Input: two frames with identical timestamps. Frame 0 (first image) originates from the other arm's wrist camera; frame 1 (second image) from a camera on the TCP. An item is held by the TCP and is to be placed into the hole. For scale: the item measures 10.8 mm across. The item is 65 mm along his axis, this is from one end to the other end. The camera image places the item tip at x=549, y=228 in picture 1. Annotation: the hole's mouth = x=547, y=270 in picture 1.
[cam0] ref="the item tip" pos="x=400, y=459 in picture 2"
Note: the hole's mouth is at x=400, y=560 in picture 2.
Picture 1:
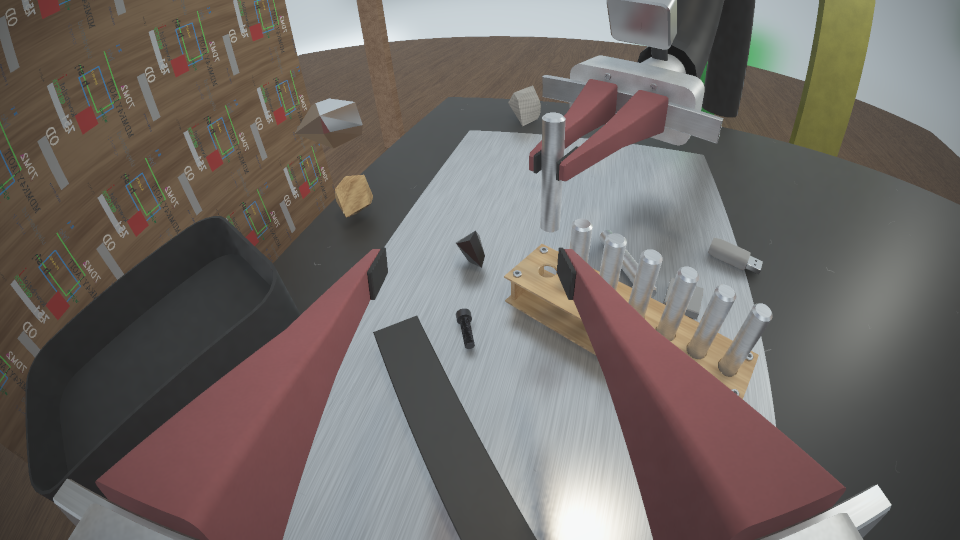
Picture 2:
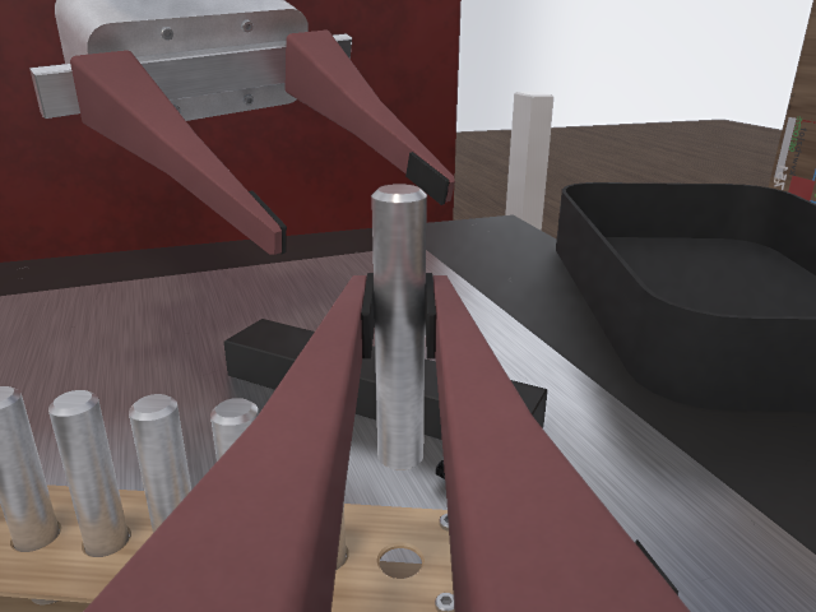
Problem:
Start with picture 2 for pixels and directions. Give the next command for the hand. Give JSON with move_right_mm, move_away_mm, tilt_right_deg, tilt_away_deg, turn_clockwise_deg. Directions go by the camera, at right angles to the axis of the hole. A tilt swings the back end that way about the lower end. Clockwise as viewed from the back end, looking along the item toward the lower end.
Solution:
{"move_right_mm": 0.1, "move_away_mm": 0.0, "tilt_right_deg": 0, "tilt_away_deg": 0, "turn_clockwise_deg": 0}
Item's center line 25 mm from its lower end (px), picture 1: x=551, y=189
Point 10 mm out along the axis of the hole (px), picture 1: x=548, y=257
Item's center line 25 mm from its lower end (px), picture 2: x=400, y=367
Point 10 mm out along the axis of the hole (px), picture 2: x=400, y=530
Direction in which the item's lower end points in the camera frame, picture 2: [0.00, 0.91, 0.40]
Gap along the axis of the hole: 31.8 mm
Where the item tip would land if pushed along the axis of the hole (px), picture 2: x=400, y=560
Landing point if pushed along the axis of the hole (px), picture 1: x=547, y=270

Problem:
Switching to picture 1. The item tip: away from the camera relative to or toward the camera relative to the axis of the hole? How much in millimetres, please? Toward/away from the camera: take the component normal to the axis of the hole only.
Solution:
0.0 mm

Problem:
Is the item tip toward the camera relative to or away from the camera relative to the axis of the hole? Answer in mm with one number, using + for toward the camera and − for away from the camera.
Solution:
0.0
